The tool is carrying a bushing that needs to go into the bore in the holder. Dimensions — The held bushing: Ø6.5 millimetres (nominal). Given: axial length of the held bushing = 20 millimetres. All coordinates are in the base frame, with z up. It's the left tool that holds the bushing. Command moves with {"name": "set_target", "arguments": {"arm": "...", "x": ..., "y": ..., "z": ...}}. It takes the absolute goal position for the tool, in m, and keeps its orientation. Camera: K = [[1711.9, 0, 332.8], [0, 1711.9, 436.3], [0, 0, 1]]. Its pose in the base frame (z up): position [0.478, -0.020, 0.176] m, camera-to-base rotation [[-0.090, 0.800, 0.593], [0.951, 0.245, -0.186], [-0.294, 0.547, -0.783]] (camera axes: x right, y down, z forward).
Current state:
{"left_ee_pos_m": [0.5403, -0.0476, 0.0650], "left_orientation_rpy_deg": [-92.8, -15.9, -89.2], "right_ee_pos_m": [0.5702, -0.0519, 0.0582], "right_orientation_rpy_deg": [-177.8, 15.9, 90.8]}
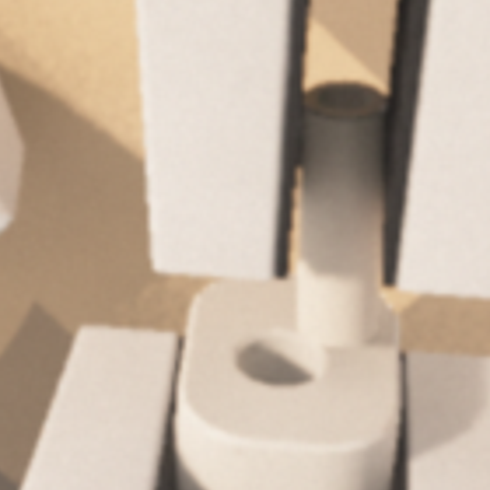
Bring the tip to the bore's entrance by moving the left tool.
{"name": "set_target", "arguments": {"arm": "left", "x": 0.5424, "y": -0.0512, "z": 0.0684}}
